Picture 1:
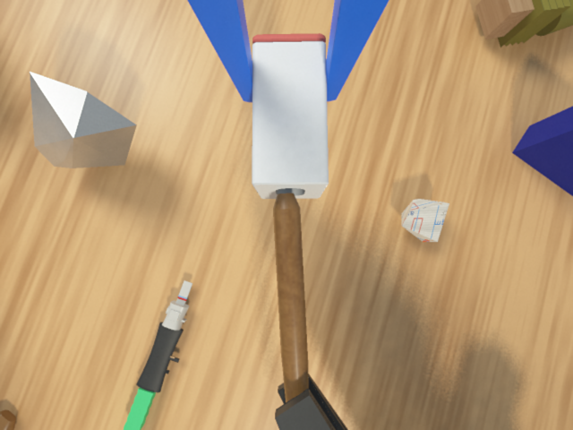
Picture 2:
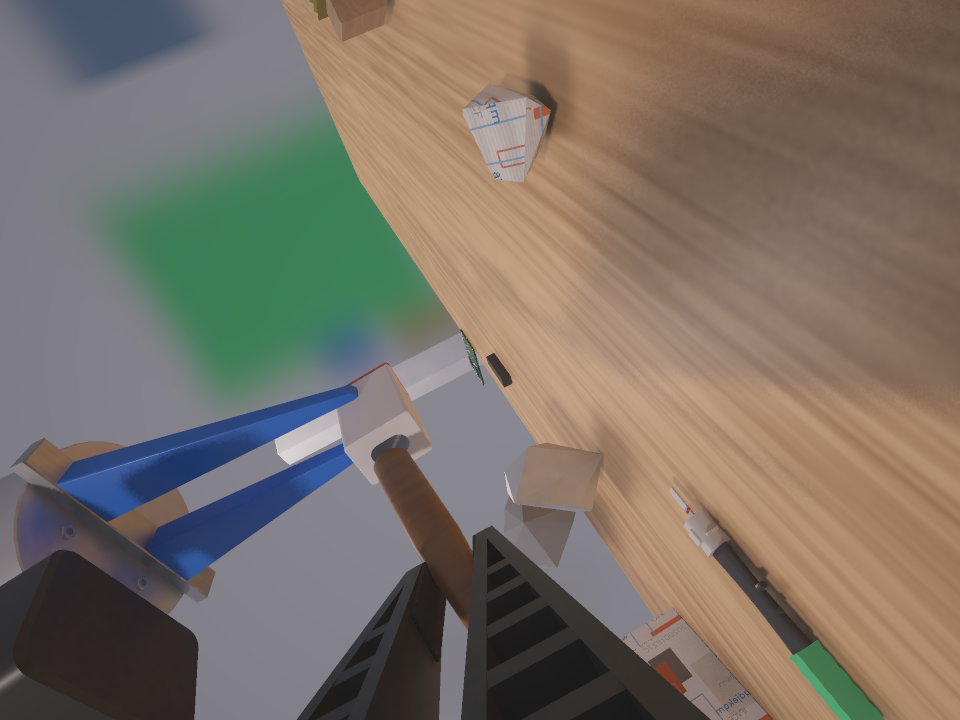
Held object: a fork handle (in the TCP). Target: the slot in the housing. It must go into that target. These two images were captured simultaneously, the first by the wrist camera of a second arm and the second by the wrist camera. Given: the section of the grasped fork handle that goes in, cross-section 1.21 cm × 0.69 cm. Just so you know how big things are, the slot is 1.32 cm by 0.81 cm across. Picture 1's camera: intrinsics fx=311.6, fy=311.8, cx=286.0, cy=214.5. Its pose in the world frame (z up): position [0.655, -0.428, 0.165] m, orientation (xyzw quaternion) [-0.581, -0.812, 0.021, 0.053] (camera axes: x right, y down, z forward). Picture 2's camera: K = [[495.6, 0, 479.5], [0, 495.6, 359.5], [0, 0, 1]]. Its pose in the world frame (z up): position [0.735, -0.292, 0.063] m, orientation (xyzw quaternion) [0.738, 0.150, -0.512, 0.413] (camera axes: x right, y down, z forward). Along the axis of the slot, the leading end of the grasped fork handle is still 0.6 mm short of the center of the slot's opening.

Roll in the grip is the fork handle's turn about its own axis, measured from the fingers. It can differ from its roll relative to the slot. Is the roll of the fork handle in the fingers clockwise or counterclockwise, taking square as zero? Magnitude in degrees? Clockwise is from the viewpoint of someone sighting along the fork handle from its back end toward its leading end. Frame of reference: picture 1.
clockwise, 6°

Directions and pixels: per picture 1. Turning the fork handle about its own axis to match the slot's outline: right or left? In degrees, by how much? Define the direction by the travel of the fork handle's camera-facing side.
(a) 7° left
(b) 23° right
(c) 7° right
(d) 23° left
a

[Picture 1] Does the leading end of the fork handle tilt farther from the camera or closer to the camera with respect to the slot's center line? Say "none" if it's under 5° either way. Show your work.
If it were straight, the fork handle would be seen about 81° from end-on
It's seen about 88° from end-on
Its back end leans 88 - 81 = 7° farther from the camera, so its leading end points closer to the camera
Final answer: closer

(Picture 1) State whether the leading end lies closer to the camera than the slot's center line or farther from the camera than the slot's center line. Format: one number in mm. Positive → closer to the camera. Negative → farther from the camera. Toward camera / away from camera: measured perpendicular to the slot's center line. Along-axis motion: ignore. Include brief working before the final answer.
Picture 1: leading end at (285,193), slot at (290,192)
Picture 2: leading end at (388,456), slot at (390,449)
Let g be the gap along the axis, d the offset away from picture 1's camera, and s the offset to the right in picture 1
s ≈ -1.4 mm
In picture 1 it looks 0.3 mm out along the axis: 0.99 g + 0.17 d = 0.3
In picture 2 it looks -1.4 mm across the axis (right is positive): 0.97 d - 0.24 s = -1.4
Solving: g = 0.6 mm, d = -1.8 mm
Final answer: 1.8
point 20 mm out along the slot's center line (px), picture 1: (290,265)
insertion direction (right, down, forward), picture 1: [-0.01, -1.00, 0.09]
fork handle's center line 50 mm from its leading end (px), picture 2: (446,553)
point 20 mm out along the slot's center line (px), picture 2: (403,487)
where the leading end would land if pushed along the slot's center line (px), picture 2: (387,455)
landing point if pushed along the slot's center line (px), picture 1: (285,191)

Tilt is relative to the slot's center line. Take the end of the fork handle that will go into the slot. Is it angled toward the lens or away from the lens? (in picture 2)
Away from the lens

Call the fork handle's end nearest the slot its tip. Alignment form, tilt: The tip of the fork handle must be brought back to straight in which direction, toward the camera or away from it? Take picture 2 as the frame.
The tip must be brought back 5° toward the camera.

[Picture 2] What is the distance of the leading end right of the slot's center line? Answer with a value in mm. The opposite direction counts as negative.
-1.4

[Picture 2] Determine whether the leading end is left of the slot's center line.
yes

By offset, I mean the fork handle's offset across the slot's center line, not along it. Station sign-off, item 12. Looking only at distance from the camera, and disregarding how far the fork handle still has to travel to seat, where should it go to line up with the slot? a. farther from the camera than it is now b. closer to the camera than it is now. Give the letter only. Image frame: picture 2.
b

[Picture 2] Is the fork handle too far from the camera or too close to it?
Too far from the camera, by 1.8 mm.
